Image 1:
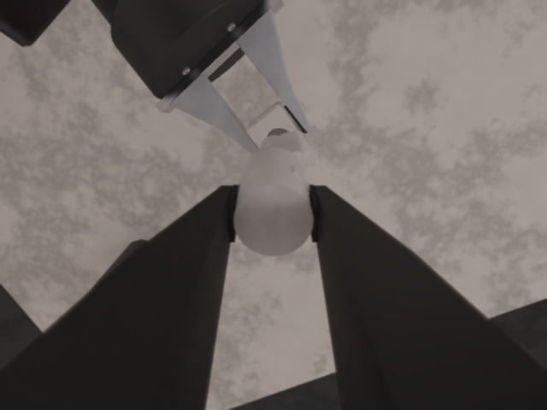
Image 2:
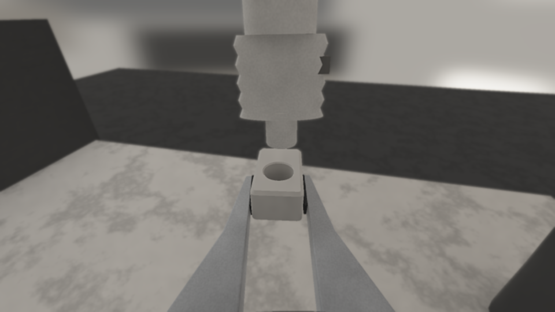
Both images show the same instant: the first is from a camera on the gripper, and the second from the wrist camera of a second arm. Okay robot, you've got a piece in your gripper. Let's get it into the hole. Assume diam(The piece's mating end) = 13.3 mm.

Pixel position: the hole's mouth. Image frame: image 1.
(279,141)
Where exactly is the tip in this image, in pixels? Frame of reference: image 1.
(273,147)
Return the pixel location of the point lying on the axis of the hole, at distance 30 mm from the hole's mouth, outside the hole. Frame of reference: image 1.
(275,155)
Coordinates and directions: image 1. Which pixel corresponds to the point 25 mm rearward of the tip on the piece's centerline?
(273,163)
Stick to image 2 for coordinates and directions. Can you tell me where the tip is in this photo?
(281,143)
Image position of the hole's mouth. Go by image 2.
(278,170)
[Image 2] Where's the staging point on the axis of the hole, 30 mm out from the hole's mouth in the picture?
(279,110)
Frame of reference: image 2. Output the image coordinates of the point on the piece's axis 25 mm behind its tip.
(280,84)
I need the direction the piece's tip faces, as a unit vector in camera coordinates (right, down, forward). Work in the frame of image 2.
[0.02, 0.89, 0.45]
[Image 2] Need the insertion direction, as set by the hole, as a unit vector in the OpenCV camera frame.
[0.00, 0.85, 0.53]
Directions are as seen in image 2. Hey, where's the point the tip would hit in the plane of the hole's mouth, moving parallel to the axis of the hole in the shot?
(281,172)
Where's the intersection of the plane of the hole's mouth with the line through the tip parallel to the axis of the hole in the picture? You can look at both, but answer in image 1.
(275,140)
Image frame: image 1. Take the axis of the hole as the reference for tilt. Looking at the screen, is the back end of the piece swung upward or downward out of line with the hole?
downward
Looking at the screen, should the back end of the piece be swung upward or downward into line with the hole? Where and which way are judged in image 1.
upward
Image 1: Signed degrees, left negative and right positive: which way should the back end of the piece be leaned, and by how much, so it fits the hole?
-4°
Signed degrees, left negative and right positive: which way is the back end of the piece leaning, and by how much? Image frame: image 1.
+4°
